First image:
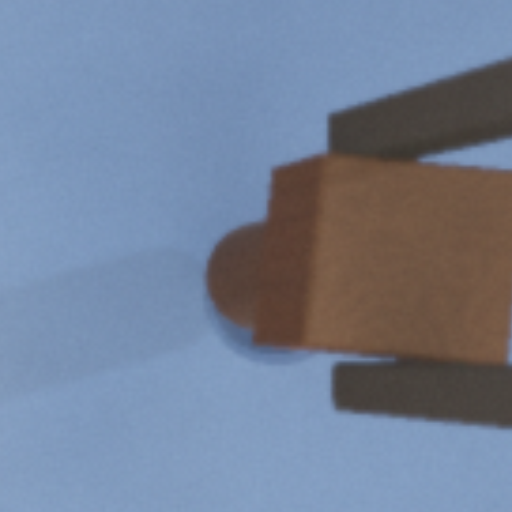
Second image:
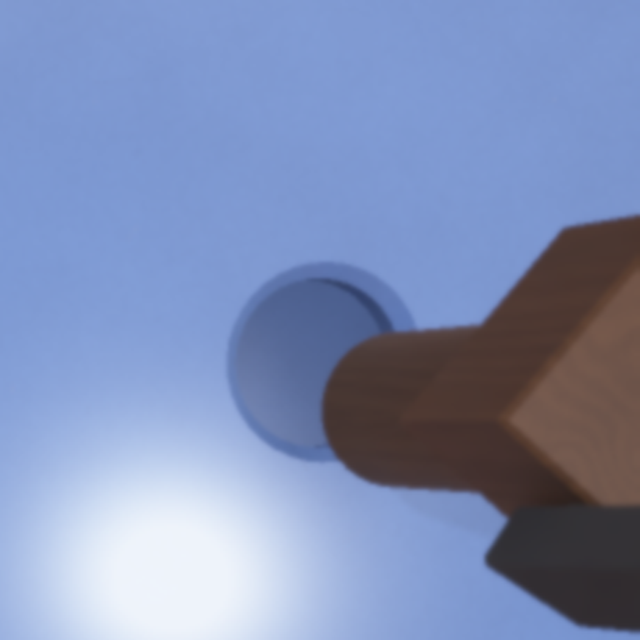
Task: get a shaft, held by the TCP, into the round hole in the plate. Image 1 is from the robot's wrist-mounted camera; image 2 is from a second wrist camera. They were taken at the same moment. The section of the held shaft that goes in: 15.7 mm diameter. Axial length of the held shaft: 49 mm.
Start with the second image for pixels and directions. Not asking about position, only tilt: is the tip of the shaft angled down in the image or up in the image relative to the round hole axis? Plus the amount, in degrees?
0 degrees
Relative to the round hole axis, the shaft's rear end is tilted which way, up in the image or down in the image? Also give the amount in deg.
0 degrees
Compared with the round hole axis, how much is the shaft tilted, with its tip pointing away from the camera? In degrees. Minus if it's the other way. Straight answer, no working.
0
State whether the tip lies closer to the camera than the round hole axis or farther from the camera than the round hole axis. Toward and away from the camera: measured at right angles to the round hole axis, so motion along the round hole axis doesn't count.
Farther
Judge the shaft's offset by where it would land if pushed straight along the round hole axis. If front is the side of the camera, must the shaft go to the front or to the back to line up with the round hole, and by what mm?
To the front, 2.9 mm.
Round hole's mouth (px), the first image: (277, 294)
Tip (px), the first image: (262, 276)
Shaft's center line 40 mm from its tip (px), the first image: (382, 262)
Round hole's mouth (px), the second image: (324, 362)
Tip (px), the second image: (397, 410)
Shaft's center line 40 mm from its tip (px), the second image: (627, 406)
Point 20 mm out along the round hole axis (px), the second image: (415, 356)
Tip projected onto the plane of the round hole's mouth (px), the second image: (353, 410)
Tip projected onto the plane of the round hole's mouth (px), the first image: (239, 279)
